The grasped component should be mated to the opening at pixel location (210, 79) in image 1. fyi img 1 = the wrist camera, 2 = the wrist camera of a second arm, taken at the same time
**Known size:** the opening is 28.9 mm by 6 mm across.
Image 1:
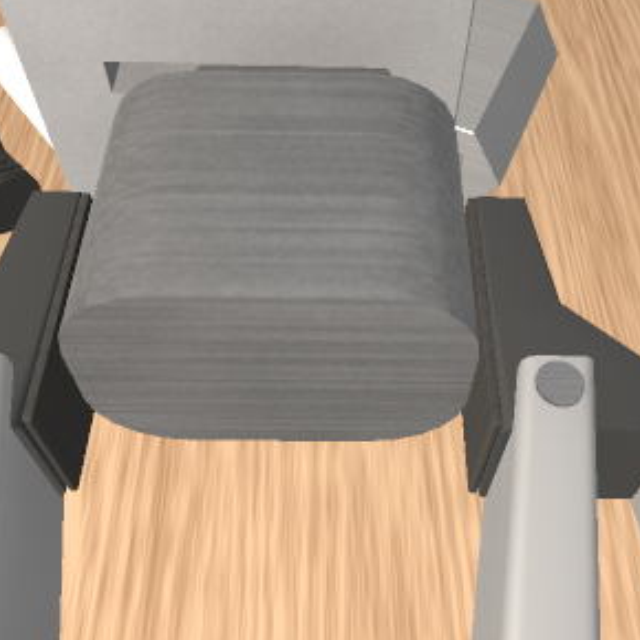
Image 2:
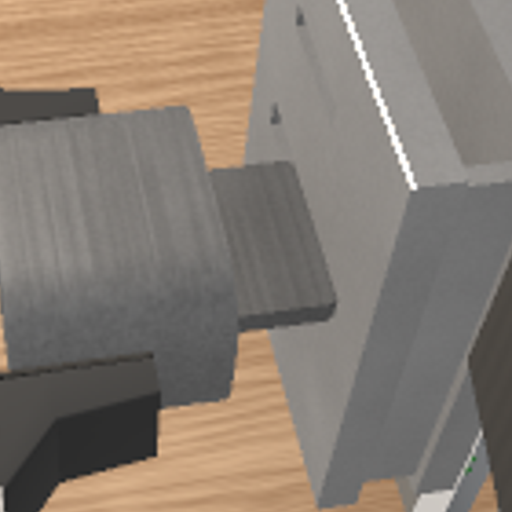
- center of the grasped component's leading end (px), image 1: (294, 77)
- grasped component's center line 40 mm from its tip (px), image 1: (278, 320)
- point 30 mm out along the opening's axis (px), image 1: (182, 249)
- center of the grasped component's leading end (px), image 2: (313, 237)
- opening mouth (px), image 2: (294, 179)
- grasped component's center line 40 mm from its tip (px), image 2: (47, 270)
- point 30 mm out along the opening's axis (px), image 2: (103, 202)
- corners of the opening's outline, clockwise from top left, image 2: (274, 99), (320, 240), (315, 265), (270, 124)
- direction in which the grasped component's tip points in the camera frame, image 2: [0.99, -0.12, 0.10]
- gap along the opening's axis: 0.2 mm
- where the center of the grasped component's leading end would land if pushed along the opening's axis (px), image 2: (314, 237)
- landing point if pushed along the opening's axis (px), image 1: (294, 76)

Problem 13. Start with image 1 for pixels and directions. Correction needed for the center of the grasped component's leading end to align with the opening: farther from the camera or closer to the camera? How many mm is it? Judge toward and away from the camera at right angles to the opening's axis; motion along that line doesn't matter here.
farther, 2.6 mm

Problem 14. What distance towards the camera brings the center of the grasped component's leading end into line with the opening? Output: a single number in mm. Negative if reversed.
-2.6

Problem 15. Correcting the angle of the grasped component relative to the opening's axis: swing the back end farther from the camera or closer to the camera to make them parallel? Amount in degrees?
0 degrees

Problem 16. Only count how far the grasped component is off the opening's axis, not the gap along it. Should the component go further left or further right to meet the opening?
left

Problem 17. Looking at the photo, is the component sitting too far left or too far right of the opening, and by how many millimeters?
Too far right, 11.7 mm

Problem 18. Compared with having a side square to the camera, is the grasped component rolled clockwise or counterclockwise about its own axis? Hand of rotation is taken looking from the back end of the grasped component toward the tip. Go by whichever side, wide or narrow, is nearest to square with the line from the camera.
counterclockwise
